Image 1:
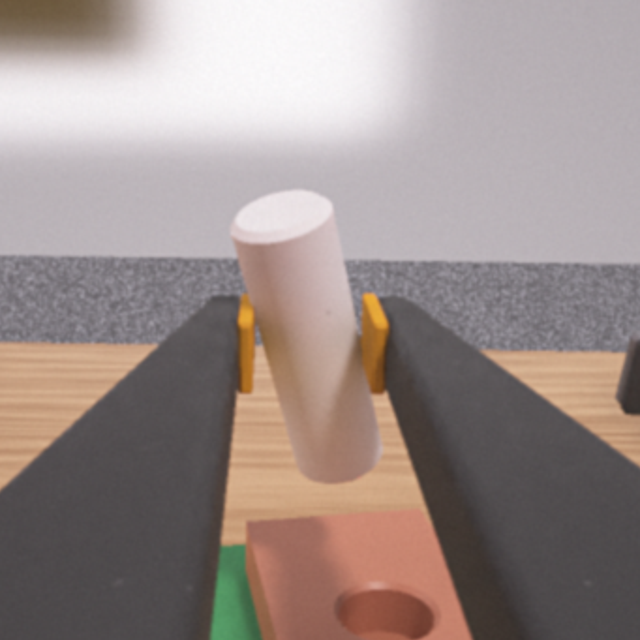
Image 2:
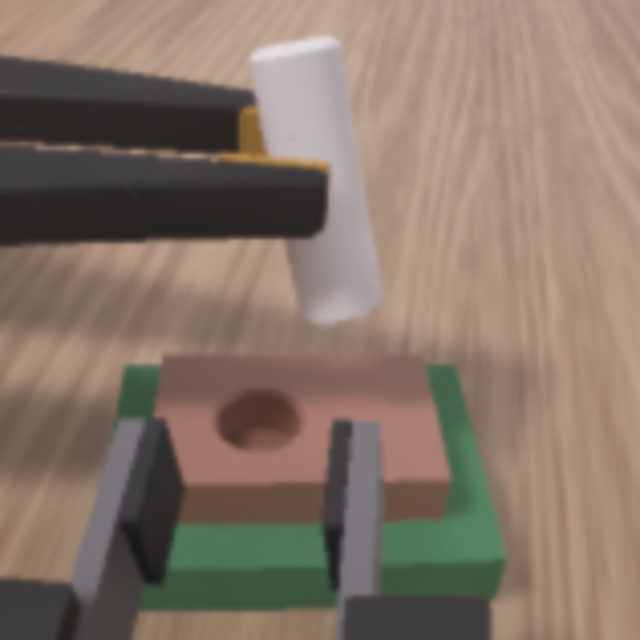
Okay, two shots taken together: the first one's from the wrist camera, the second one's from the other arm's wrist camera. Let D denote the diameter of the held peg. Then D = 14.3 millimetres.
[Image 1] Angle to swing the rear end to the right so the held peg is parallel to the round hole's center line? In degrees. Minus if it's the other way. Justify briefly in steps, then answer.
Tip at (340, 459)
30 mm back along its center line: (301, 303)
If it were straight, that would be at (346, 279)
The difference has a component of 40.5 px to the left
At about 6.73 px/mm, that's 40.5 / 6.73 = 6.0 mm
Its rear end leans asin(6.0 / 30) = 12° that way, so its tip points to the right
So: +12

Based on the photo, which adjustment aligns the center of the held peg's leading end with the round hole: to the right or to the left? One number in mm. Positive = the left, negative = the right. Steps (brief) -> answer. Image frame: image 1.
Tip at (340, 459), round hole at (387, 610)
Gap along the axis ≈ 20.0 mm
Pushed straight in, it lands at (336, 566)
Its miss has a component of 52.0 px to the left
Scale that way ≈ 6.15 px/mm
Offset = 52.0 / 6.15 = 8.5 mm
So: -8.5

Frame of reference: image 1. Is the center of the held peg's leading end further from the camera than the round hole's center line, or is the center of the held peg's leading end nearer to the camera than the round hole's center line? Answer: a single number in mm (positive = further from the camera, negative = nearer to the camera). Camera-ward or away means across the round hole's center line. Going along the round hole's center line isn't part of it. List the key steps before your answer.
Image 1: tip at (340, 459), round hole at (387, 610)
Image 2: tip at (342, 310), round hole at (258, 418)
Let g be the gap along the axis, d the offset away from image 1's camera, and s the offset to the right in image 1
s ≈ -8.5 mm
In image 1 it looks 23.2 mm out along the axis: 0.83 g + 0.56 d + 0.02 s = 23.2
In image 2 it looks 14.0 mm across the axis (right is positive): 0.96 d - 0.27 s = 14.0
Solving: g = 19.9 mm, d = 12.2 mm
So: +12.2

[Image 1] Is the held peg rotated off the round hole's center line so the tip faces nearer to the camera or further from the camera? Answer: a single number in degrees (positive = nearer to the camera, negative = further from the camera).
-16
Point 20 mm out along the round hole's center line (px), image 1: (393, 496)
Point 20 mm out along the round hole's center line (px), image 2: (258, 327)
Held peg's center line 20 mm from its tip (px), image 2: (320, 196)
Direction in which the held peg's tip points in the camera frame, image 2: [0.14, 0.91, 0.39]
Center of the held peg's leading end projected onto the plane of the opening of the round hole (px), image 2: (336, 400)
